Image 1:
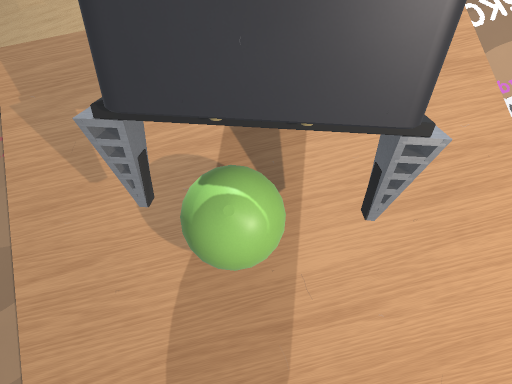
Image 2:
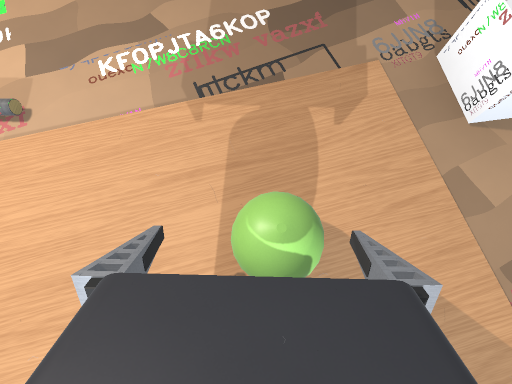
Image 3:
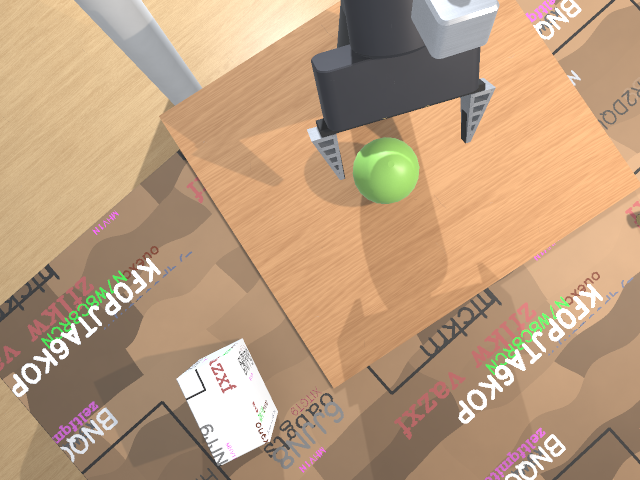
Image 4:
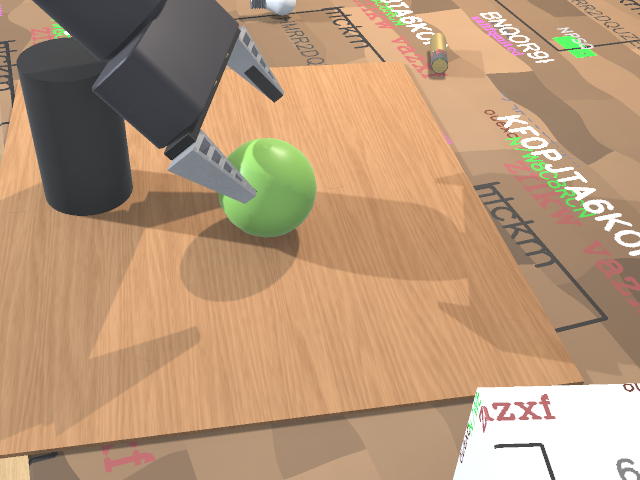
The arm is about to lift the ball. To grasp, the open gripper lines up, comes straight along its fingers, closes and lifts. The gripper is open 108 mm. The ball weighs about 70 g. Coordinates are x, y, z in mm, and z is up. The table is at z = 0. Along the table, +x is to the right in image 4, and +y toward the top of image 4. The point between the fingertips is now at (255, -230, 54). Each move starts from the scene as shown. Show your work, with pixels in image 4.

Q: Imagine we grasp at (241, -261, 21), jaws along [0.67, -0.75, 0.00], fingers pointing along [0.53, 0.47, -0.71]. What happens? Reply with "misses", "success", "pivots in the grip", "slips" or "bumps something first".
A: Open fingertips: (189, 175) and (298, 261)
Their height above the table: 21 mm
Way in: clear.
The fingers overlap it by 14 mm from their tips.
They meet a corner or a slope.
That's too steep for friction to hold.
Answer: slips

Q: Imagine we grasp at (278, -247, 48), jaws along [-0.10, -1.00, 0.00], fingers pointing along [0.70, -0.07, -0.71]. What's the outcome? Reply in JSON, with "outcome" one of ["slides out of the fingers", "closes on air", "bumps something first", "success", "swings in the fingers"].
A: Open fingertips: (291, 223) and (312, 121)
Their height above the table: 48 mm
Way in: clear.
The fingers overlap it by 22 mm from their tips.
They meet a corner or a slope.
That's too steep for friction to hold.
Answer: {"outcome": "slides out of the fingers"}
